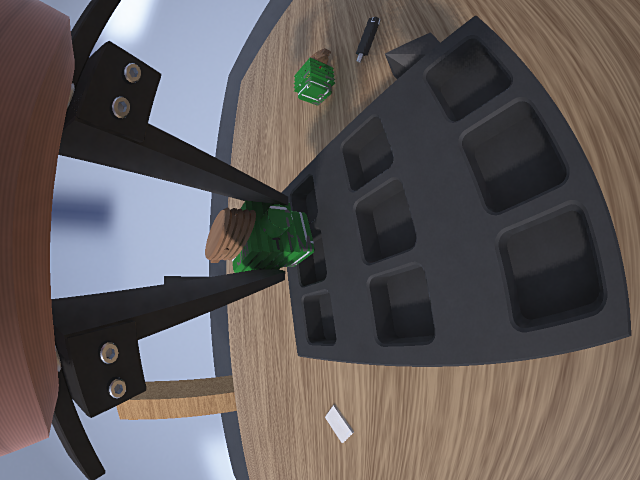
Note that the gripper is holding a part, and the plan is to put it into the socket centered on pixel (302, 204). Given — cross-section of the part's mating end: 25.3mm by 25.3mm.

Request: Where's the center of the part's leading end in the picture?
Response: (300, 240)

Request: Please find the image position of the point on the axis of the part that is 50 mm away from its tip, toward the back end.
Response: (216, 236)

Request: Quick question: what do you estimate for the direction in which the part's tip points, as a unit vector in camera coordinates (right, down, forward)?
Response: [0.81, 0.04, 0.59]

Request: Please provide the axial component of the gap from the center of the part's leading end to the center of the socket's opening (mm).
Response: 4 mm

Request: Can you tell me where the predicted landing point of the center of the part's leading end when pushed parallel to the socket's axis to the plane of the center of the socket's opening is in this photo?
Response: (305, 240)

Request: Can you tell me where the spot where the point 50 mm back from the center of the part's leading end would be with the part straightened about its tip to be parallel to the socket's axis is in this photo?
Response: (215, 235)

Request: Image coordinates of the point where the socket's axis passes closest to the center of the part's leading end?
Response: (297, 203)

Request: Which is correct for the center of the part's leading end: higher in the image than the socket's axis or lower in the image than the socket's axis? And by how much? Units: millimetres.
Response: lower, 22 mm

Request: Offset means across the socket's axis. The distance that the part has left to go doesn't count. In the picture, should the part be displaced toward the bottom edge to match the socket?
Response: No

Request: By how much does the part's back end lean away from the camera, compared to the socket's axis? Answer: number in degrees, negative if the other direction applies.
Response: -3

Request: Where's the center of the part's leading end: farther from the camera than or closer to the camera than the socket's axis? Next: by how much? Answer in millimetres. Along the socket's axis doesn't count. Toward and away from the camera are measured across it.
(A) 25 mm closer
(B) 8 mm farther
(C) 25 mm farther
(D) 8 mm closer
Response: D

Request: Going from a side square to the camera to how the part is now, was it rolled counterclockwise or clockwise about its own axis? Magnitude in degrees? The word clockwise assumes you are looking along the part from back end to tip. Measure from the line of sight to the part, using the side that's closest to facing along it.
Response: counterclockwise, 26°

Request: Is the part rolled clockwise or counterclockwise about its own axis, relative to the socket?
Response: counterclockwise

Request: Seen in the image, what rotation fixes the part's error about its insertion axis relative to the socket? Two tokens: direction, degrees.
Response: clockwise 7

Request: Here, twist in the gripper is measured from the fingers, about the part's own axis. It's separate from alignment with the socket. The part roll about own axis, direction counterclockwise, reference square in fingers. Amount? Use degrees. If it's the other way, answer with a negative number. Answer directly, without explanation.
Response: 27

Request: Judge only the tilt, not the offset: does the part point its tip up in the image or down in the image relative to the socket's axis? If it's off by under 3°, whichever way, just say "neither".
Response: neither

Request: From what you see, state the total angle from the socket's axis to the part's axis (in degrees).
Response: 3°
